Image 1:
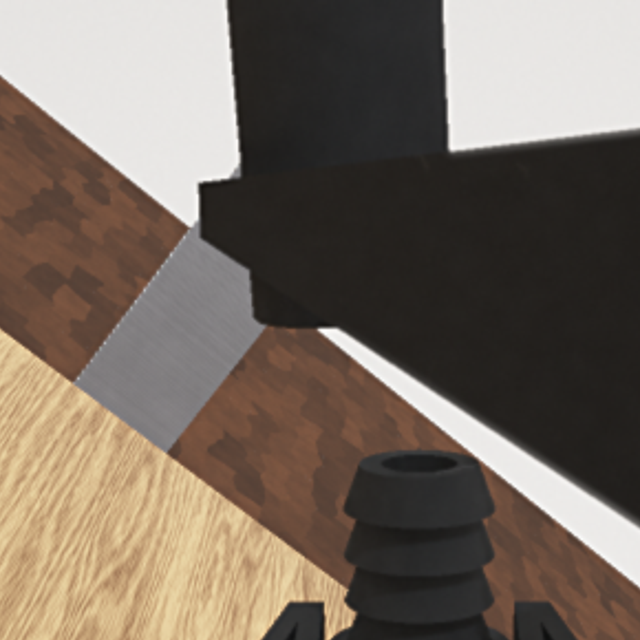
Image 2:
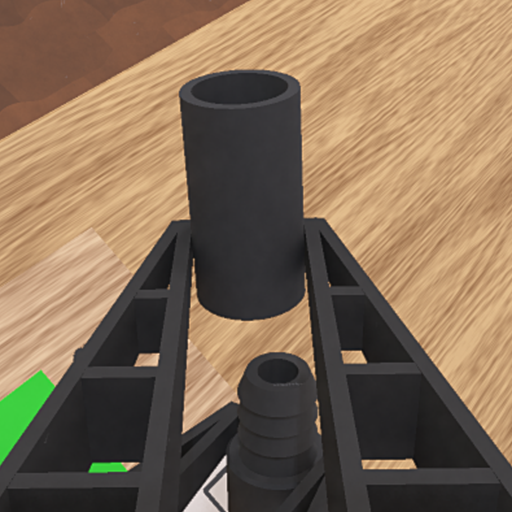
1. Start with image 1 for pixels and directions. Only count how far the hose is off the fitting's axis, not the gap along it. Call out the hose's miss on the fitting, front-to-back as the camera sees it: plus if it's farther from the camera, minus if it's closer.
+0.6 mm
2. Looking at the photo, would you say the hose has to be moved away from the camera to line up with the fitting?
No
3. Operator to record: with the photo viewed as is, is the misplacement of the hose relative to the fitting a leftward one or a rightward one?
Leftward
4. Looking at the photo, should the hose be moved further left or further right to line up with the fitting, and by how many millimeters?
Further right, 5.4 mm
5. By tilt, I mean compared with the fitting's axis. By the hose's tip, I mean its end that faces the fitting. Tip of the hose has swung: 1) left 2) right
2
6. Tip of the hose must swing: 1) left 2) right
1
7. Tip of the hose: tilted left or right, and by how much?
Right by 3°
